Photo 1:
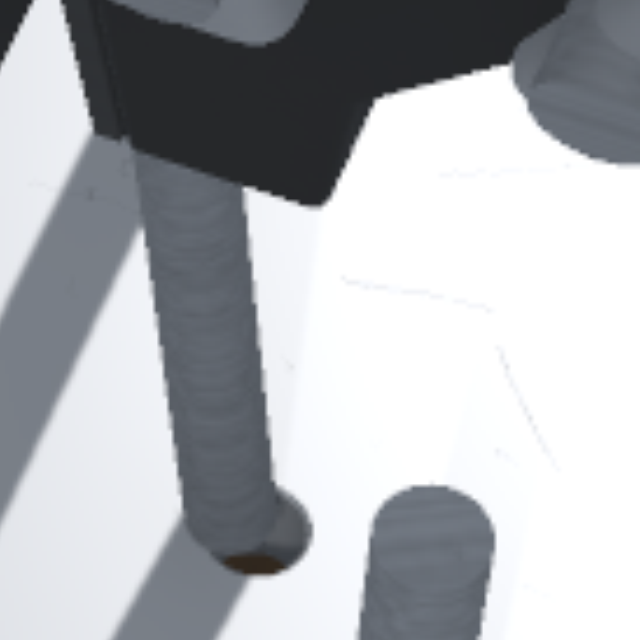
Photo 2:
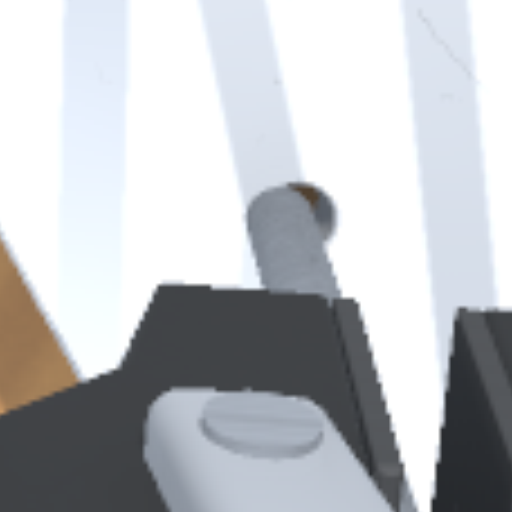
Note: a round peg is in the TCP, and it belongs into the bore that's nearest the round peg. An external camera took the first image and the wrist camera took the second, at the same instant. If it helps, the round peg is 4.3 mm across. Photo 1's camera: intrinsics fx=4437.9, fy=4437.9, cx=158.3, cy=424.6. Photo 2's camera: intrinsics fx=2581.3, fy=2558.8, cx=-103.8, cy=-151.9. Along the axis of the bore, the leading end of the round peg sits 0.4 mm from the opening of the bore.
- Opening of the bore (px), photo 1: [257, 529]
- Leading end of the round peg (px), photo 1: [230, 513]
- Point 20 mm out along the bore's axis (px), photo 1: [277, 289]
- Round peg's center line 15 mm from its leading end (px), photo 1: [210, 345]
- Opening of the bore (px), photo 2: [299, 220]
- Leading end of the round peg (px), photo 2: [279, 219]
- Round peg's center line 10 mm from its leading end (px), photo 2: [295, 270]
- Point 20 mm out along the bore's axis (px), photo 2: [364, 306]
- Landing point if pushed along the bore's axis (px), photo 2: [278, 217]
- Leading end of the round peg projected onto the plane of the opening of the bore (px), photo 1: [230, 517]

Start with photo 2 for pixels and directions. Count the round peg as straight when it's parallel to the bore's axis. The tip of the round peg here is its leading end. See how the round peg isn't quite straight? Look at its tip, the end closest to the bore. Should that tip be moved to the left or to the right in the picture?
Left

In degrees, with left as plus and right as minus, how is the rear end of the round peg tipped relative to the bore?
+5°

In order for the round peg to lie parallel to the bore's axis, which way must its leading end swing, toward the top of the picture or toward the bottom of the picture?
Down

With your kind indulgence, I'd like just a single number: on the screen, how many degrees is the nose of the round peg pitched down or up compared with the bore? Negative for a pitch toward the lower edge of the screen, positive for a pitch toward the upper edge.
+4°

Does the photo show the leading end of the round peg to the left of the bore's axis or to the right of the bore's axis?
Left

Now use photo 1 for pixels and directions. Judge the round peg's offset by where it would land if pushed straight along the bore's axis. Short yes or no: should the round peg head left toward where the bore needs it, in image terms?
No

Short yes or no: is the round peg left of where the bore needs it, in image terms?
Yes
